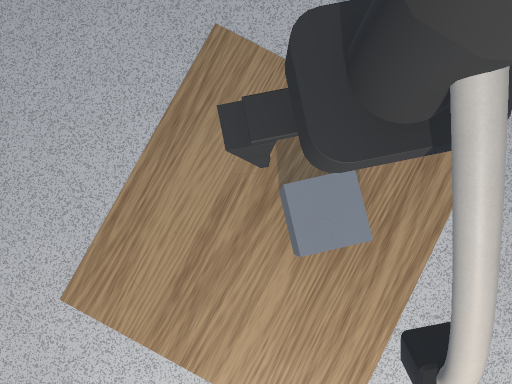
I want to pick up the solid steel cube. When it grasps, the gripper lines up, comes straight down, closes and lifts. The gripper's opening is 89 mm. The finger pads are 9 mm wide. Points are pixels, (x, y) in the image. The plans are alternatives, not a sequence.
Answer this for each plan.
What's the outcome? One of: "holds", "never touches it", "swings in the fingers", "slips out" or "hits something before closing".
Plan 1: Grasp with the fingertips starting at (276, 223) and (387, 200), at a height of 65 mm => never touches it
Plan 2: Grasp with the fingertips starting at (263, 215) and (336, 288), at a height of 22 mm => slips out
